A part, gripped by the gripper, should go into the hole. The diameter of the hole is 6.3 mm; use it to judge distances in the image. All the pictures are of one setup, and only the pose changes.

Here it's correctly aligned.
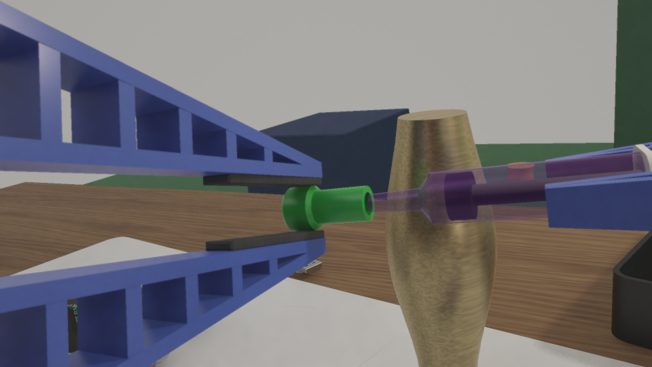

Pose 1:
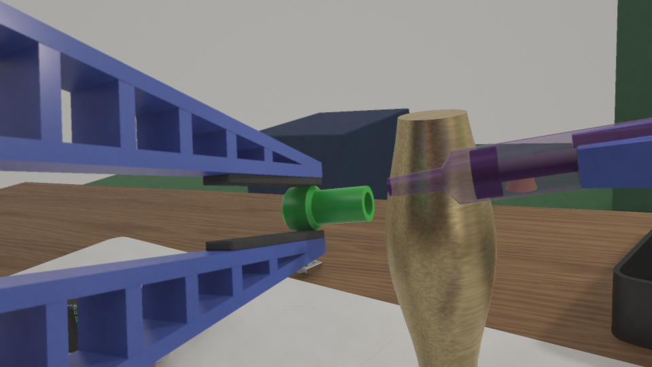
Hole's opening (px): (368, 203)
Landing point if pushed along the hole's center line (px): (361, 189)
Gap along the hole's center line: 0.76 cm
